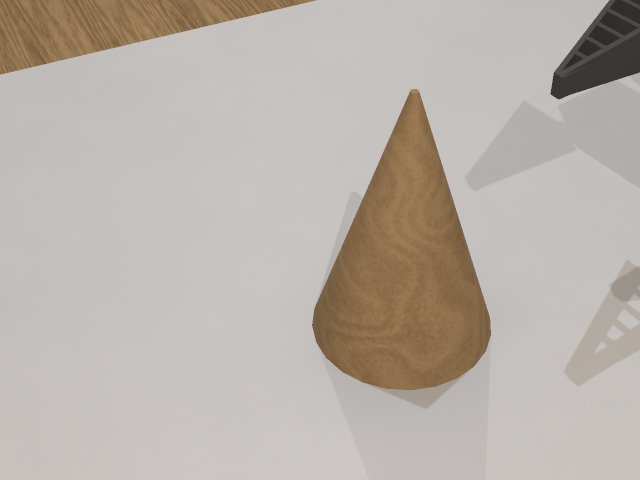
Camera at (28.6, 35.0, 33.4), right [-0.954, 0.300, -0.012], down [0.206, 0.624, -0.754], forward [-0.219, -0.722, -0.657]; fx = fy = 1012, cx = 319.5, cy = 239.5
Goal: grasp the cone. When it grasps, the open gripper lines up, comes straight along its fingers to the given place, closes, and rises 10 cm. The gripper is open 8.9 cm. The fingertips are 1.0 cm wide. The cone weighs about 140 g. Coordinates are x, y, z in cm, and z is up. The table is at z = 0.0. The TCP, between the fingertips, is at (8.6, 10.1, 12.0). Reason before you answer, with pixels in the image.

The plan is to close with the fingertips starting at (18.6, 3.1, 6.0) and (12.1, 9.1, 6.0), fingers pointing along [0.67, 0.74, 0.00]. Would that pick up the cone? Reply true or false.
Open fingertips: (326, 210) and (530, 267)
Their height above the table: 6.0 cm
Way in: clear.
The fingers overlap it by 3.0 cm from their tips.
Width at the pads: 4.6 cm
Once gripped, the pads press on it about 20° from head-on.
Weight: about 140 g
Center of mass: (404, 269)
The pads can hold that.
Answer: true
